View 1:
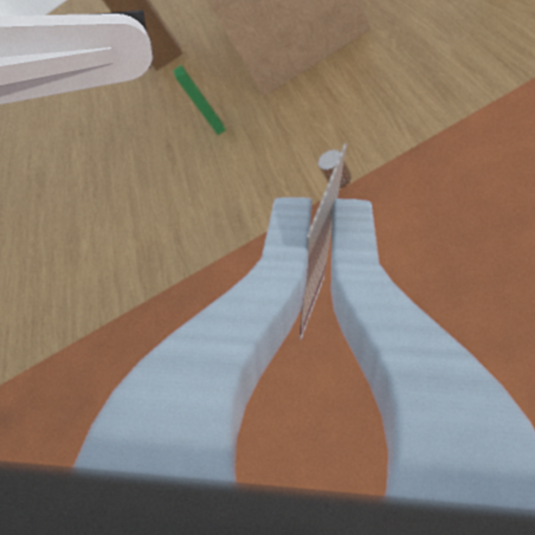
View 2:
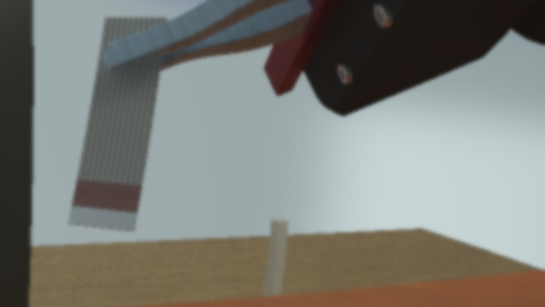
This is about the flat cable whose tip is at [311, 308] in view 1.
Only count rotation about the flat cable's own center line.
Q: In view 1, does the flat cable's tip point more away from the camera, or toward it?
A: away
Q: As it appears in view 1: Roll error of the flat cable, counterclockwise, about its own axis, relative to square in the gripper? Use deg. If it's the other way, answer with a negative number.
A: -17
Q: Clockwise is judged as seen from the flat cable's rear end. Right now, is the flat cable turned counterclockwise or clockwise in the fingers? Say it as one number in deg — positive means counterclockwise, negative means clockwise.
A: -17
